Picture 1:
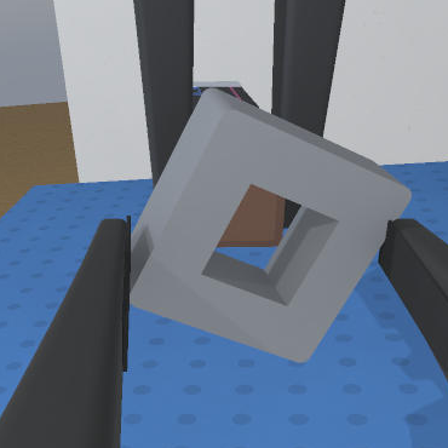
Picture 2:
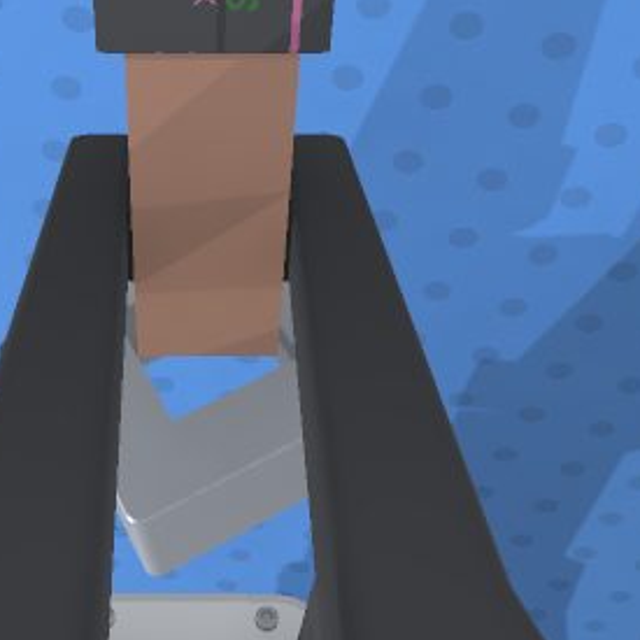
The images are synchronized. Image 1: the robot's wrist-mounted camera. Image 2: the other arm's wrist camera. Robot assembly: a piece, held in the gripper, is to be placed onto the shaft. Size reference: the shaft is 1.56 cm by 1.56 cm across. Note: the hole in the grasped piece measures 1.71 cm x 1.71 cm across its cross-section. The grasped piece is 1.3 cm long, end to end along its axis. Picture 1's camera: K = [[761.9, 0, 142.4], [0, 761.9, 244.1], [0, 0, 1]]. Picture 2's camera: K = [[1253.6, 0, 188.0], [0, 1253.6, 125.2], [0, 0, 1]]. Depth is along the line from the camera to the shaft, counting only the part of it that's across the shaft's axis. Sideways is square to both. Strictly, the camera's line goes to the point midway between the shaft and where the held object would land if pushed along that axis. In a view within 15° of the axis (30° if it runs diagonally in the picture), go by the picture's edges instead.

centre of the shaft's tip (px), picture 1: (244,211)
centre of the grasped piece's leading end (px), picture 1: (247,214)
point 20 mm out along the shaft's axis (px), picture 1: (263,251)
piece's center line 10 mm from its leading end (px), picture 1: (263,238)
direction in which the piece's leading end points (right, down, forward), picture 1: [-0.16, -0.43, 0.89]
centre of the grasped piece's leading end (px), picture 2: (206,333)
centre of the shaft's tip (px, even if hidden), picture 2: (206,313)
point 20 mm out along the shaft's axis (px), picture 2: (205,414)
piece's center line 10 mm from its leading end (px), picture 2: (216,378)
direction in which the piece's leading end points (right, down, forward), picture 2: [-0.13, -0.68, -0.72]
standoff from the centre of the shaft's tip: 3.2 mm
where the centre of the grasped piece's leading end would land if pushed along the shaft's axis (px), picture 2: (206,316)
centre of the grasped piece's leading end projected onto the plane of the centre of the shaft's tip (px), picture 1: (244,209)
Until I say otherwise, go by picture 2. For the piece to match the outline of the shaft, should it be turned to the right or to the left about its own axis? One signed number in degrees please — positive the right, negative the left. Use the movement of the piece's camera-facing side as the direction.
-26
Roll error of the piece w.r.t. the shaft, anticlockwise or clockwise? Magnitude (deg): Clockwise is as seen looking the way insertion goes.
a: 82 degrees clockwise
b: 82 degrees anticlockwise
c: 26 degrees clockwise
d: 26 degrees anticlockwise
c
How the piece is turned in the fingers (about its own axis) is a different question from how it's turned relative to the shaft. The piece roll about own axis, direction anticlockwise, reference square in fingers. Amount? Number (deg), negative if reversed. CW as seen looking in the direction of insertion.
-26
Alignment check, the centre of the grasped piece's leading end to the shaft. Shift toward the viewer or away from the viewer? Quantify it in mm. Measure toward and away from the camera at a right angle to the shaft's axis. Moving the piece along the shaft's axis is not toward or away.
0.4 mm away
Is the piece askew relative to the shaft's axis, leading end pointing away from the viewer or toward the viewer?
toward
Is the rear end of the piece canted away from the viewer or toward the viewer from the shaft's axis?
away
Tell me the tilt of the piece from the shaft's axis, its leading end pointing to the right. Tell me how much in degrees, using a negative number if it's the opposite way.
-7
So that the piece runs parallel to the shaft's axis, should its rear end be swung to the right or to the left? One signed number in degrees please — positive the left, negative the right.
7
